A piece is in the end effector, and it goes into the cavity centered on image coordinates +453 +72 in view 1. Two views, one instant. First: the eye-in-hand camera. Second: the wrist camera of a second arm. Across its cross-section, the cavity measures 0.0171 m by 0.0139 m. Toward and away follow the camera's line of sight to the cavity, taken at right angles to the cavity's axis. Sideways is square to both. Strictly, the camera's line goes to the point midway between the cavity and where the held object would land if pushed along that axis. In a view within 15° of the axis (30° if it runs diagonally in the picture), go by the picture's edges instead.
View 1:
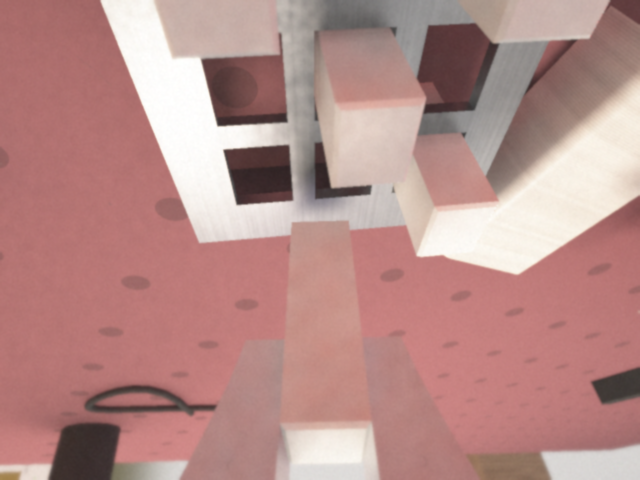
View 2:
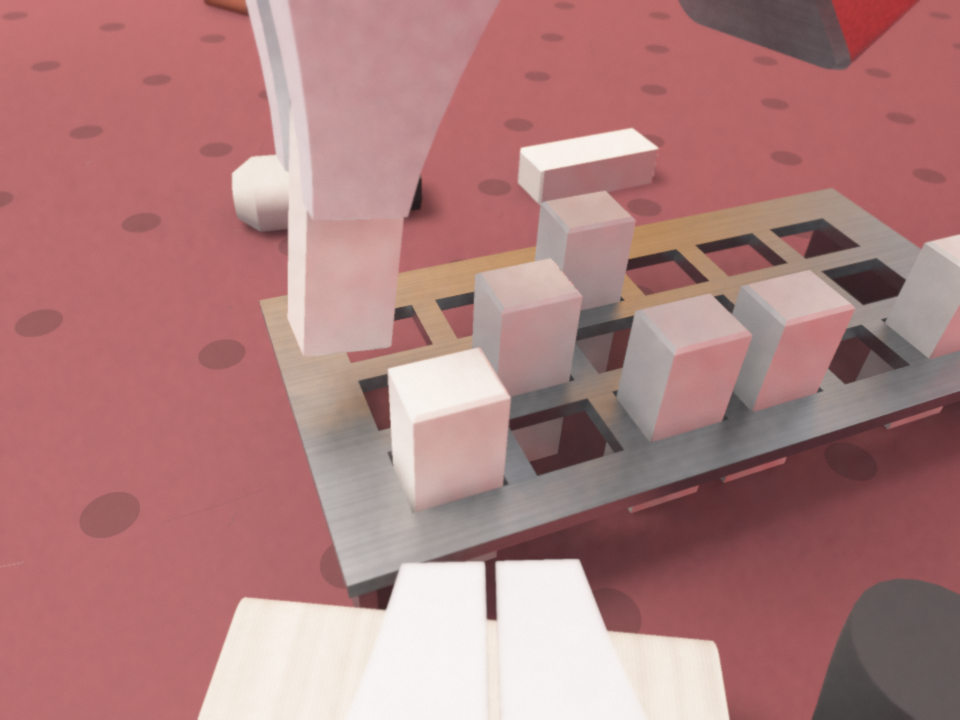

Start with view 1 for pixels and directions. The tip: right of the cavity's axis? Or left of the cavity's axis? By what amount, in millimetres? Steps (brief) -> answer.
Tip at (320, 244), cavity at (453, 72)
Gap along the axis ≈ 12.0 mm
Pushed straight in, it lands at (315, 206)
Its miss has a component of 169.1 px left
Scale that way ≈ 4.67 px/mm
Offset = 169.1 / 4.67 = 36.2 mm
=> 36.2 mm left
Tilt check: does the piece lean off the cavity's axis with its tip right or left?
Right
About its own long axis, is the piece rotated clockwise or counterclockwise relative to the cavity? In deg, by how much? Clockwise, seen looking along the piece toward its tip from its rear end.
1° counterclockwise
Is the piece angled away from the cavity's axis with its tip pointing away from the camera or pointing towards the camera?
Away
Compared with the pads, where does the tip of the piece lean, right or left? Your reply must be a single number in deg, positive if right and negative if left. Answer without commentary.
0
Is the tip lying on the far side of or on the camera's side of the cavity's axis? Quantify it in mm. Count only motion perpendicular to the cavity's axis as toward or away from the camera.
22.3 mm to the far side
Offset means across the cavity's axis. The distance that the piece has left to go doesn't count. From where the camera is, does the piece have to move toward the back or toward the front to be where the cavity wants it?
front
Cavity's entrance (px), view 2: (563, 435)
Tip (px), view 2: (338, 335)
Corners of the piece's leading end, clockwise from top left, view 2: (292, 323), (367, 316), (385, 348), (306, 356)
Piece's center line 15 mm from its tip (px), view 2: (342, 260)
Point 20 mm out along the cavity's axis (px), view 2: (577, 351)
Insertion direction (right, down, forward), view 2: [-0.04, 0.75, 0.66]
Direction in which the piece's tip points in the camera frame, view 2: [-0.14, 0.83, 0.54]
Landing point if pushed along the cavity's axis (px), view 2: (344, 384)
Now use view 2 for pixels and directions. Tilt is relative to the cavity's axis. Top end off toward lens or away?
away
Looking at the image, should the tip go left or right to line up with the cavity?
Right
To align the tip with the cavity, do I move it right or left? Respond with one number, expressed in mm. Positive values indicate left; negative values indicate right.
-40.7
